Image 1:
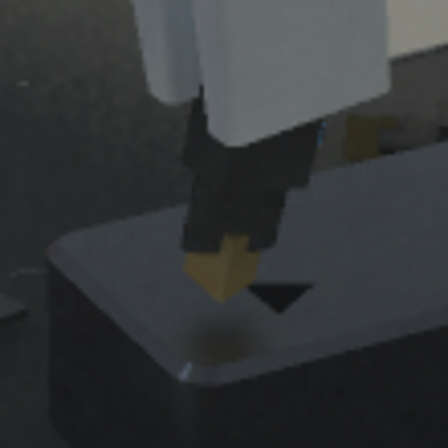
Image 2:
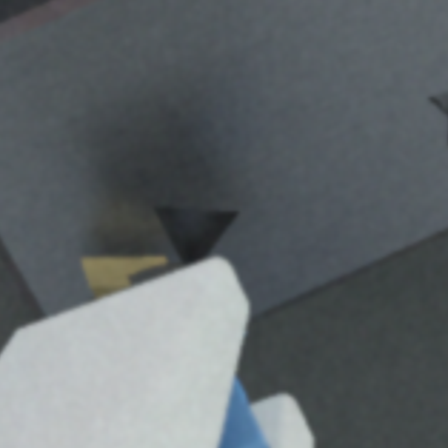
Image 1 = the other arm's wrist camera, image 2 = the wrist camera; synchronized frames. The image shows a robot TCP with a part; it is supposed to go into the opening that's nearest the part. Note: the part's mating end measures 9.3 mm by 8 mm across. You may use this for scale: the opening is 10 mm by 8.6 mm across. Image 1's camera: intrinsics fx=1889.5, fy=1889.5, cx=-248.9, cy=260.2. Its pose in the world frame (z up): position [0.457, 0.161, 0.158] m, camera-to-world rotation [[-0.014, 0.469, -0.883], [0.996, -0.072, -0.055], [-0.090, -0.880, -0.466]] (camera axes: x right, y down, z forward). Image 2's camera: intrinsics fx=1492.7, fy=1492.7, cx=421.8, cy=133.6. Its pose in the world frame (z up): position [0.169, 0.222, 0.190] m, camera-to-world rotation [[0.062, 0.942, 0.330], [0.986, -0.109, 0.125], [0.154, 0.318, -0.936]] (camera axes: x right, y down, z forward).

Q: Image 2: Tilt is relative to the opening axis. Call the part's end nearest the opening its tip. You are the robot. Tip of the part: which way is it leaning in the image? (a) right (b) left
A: b

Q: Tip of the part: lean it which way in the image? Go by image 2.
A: Right

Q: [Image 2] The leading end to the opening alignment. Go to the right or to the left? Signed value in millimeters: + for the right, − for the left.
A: 8.0

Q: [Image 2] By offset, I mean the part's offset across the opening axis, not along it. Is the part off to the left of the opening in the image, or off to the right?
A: It's off to the left.

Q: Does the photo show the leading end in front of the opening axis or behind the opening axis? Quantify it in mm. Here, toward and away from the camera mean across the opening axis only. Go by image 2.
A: 4.3 mm behind
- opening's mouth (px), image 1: [277, 293]
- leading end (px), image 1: [219, 285]
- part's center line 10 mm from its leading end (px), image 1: [234, 217]
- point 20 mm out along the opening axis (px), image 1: [284, 158]
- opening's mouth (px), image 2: [194, 232]
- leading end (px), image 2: [121, 279]
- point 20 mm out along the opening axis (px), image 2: [196, 306]
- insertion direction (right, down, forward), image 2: [-0.15, -0.32, 0.94]
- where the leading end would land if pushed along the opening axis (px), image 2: [122, 266]
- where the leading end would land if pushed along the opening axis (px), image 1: [218, 309]
